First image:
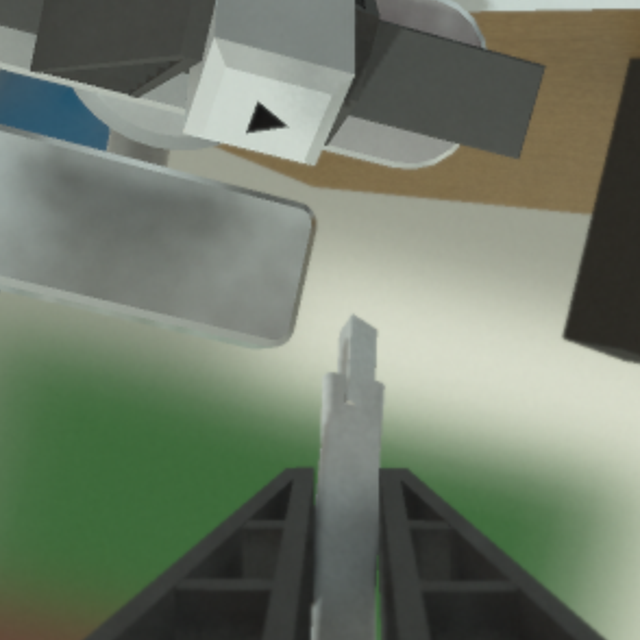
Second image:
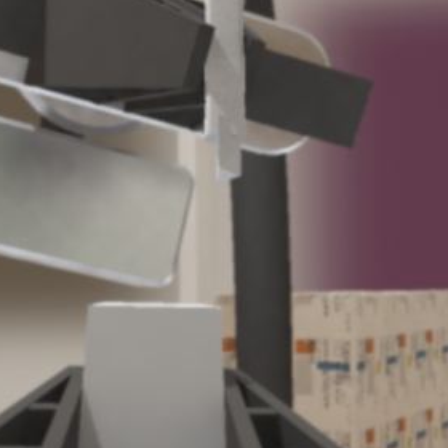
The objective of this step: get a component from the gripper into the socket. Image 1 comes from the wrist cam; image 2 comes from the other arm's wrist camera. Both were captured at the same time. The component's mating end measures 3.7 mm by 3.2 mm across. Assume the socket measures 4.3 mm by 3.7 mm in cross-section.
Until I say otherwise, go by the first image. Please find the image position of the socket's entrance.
(264, 120)

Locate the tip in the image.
(356, 324)

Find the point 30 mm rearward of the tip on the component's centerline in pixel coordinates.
(342, 627)

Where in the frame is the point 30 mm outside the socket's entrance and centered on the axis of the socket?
(251, 338)

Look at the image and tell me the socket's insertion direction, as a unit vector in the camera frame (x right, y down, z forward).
[0.02, -0.80, 0.60]

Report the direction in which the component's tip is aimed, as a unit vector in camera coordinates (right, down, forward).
[0.05, -0.87, 0.48]

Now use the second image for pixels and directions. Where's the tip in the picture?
(225, 175)

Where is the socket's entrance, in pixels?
(154, 325)

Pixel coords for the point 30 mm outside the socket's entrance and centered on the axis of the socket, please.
(157, 149)

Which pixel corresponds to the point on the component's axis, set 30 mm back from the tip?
(224, 14)

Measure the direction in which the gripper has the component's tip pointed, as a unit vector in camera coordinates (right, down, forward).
[-0.03, 0.88, -0.47]

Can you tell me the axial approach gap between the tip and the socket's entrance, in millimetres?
28 mm

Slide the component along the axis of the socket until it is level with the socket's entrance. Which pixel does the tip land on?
(231, 339)

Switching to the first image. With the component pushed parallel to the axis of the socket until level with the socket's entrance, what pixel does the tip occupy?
(356, 124)

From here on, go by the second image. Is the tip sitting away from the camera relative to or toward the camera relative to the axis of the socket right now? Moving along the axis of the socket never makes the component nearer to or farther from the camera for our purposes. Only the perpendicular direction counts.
away

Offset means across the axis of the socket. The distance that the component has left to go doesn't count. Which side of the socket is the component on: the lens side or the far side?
the far side

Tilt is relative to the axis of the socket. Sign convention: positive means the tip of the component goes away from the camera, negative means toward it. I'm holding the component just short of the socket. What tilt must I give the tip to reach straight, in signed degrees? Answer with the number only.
-8

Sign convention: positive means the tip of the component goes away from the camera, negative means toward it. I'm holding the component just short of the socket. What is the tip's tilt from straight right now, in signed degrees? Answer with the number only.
8

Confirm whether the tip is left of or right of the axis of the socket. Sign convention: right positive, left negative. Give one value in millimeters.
9

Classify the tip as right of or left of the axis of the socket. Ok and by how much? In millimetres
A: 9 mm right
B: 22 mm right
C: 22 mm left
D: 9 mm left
A

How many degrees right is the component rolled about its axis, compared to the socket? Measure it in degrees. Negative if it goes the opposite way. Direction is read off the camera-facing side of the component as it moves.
-1

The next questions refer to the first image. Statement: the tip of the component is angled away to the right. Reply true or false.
true
